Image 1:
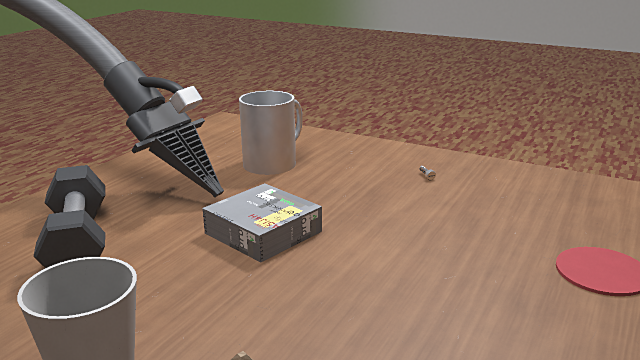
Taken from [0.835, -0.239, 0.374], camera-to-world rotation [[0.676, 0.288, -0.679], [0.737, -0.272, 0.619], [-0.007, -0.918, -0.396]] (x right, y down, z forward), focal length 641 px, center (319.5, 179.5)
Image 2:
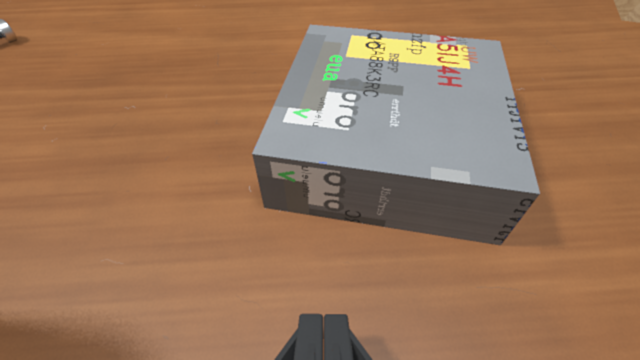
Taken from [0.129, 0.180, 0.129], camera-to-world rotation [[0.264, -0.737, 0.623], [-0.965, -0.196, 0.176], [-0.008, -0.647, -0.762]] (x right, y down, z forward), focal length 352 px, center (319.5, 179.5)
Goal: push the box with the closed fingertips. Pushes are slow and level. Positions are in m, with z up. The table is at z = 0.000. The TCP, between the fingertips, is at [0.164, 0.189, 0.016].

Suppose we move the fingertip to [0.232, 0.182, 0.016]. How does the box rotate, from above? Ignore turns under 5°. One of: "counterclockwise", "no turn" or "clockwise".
no turn

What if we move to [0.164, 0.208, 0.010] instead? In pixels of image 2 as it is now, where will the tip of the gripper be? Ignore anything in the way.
[269, 317]
